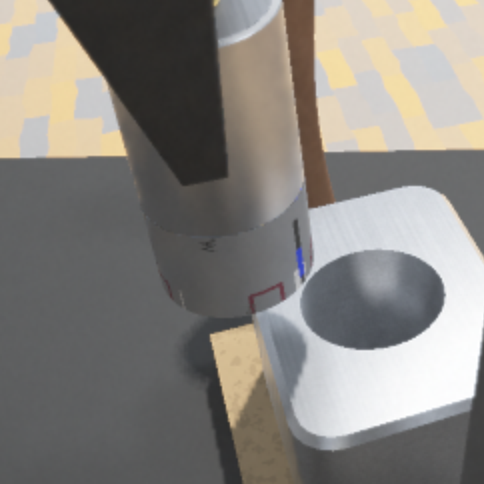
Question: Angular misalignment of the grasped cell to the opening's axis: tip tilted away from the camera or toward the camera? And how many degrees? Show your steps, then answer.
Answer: Tip at [238, 263]
10 mm back along its center line: [229, 219]
If it were straight, that would be at [228, 217]
The difference has a component of 2.2 px toward the camera
At about 3.64 px/mm, that's 2.2 / 3.64 = 0.6 mm
Its tail end leans asin(0.6 / 10) = 3° that way, so its tip points away from the camera
Answer: away, 3 degrees
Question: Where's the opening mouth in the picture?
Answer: [373, 296]
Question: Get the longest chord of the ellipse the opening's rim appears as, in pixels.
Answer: 146 px
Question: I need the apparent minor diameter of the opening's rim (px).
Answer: 99 px
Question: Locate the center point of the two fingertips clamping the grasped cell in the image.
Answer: [204, 112]
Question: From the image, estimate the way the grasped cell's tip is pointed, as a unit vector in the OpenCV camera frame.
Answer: [0.01, 0.77, 0.63]
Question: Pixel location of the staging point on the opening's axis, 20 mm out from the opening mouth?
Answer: [364, 211]
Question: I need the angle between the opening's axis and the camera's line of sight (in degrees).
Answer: 47 degrees
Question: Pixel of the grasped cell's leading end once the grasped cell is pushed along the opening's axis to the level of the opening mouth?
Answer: [250, 320]
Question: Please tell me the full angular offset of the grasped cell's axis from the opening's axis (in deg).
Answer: 4 degrees
